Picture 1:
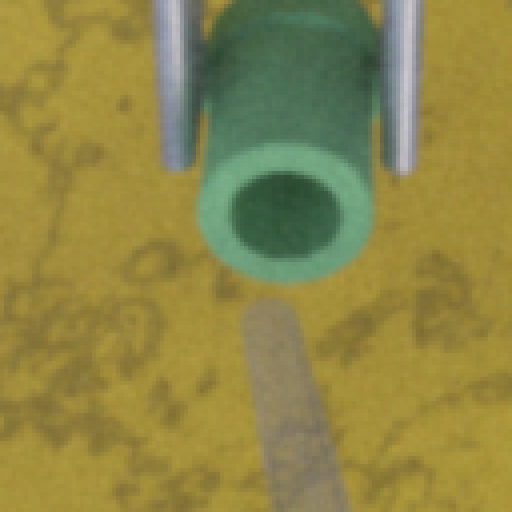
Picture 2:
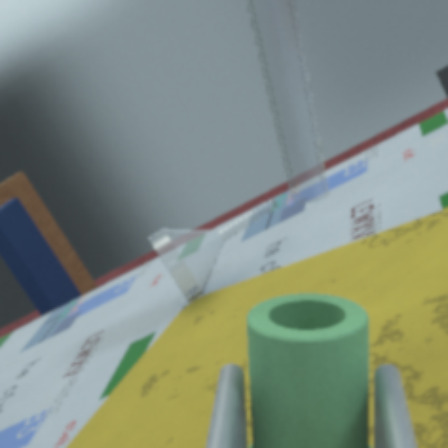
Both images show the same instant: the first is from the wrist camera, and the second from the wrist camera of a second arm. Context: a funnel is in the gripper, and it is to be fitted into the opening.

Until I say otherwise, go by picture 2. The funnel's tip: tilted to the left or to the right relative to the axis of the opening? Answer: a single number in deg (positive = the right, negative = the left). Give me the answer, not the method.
+10

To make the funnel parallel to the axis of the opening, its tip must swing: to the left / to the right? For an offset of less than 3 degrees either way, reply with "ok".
left

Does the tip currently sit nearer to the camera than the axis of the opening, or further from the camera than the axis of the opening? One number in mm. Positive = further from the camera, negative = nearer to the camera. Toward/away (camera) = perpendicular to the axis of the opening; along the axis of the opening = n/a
-2

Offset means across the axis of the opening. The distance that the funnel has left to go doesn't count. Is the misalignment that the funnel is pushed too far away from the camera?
No
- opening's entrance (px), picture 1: (285, 216)
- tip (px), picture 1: (268, 320)
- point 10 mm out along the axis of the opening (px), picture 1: (282, 268)
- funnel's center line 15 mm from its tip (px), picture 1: (288, 408)
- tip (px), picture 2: (310, 197)
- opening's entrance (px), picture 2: (306, 314)
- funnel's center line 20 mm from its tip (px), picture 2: (286, 77)
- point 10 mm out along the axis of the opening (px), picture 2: (305, 259)
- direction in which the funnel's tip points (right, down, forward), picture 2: [0.24, 0.93, 0.29]
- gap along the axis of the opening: 21 mm
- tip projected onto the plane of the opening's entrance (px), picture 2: (313, 318)
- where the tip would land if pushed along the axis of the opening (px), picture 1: (275, 205)

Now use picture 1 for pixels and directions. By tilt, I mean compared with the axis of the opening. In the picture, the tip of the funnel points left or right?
left

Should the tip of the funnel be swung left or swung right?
It should be swung right.
